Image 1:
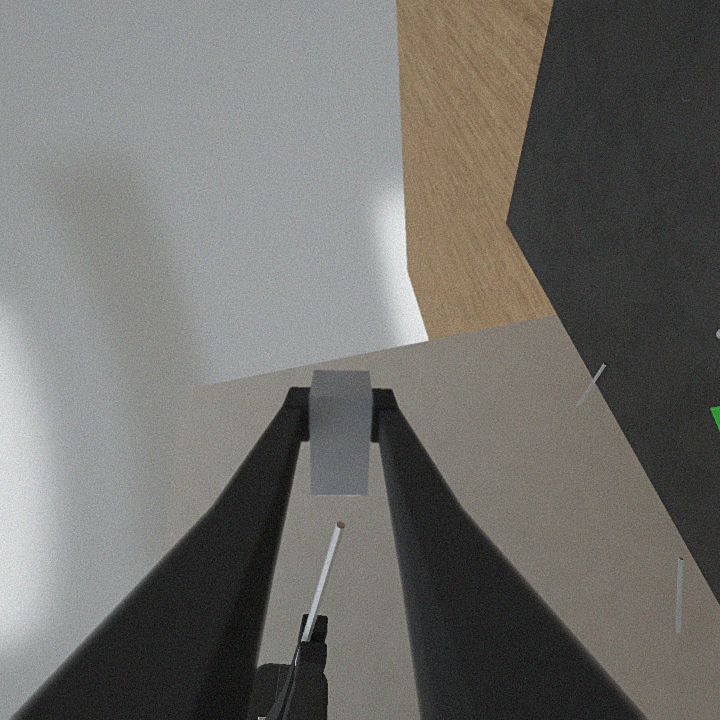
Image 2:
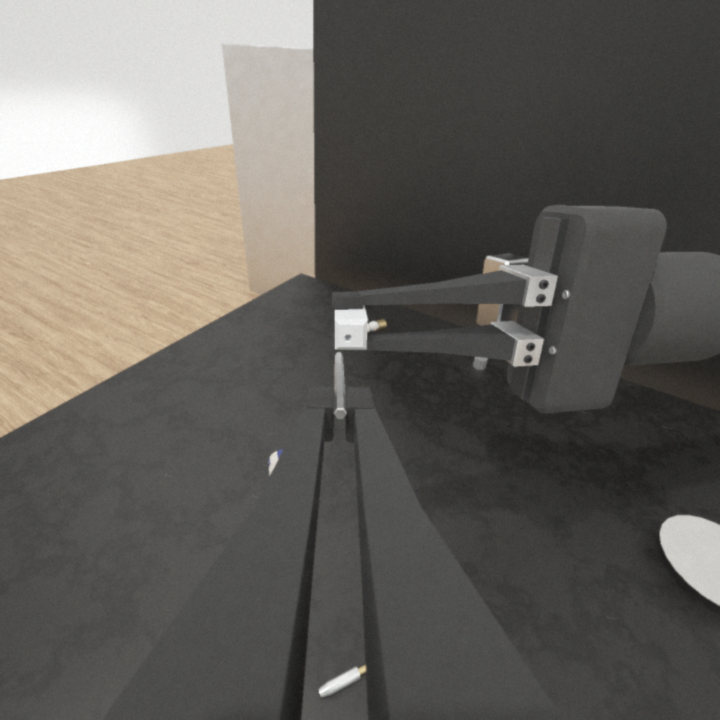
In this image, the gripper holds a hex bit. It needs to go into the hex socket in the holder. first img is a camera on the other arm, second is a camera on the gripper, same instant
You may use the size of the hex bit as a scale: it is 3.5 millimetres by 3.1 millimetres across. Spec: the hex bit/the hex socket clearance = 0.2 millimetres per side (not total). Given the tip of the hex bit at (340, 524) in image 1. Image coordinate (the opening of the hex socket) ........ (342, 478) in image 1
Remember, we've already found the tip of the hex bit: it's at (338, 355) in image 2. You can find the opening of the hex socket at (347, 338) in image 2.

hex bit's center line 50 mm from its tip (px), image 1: (312, 617)
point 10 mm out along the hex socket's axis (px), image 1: (342, 503)
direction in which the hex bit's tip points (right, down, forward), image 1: [0.24, -0.89, -0.38]
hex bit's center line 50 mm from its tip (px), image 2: (339, 384)
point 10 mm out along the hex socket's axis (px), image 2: (348, 345)
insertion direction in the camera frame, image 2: [-0.05, -0.40, 0.91]
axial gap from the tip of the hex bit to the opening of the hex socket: 24.1 mm
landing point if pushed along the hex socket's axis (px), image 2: (338, 337)
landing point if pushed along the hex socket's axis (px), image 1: (342, 468)
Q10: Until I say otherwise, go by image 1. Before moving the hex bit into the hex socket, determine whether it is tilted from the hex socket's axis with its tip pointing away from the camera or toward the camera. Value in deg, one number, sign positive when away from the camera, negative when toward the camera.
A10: 0.0
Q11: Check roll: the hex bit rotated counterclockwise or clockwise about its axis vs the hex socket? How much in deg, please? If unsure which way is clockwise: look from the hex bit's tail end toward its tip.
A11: Can't tell exactly from this view: probably between 9.0° clockwise and 23.0° counterclockwise. A closer look or another angle would help.
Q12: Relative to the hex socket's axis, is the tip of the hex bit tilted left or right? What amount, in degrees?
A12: right, 12.0°
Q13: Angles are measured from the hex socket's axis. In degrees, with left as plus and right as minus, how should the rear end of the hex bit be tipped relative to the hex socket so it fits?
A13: -12.0°
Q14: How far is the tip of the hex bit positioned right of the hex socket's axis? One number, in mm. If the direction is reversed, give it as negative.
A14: -0.4
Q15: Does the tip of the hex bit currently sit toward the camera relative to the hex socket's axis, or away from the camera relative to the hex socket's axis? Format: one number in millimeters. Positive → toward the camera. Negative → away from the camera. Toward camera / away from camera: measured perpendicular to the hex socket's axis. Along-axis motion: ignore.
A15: -4.8
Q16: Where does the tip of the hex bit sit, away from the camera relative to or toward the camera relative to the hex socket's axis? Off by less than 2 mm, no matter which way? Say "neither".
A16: away
